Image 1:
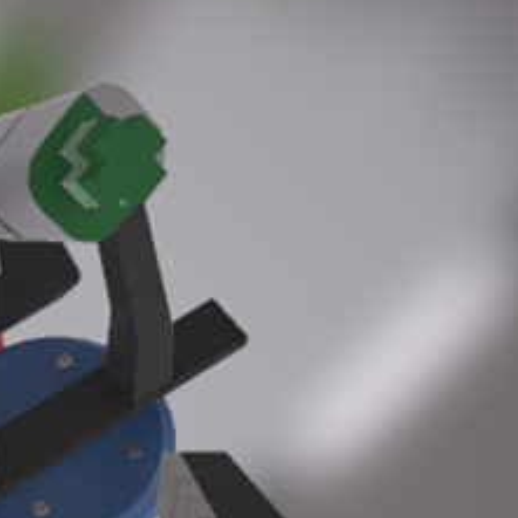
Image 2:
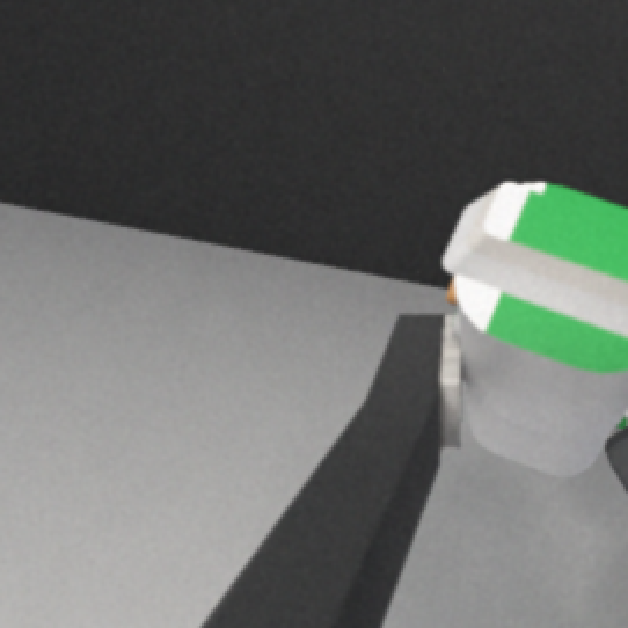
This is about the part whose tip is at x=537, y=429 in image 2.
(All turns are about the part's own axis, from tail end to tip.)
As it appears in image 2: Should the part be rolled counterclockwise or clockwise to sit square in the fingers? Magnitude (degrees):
Counterclockwise, 21.6 degrees
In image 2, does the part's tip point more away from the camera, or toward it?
Away
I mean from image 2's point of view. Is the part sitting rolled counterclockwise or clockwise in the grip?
Clockwise
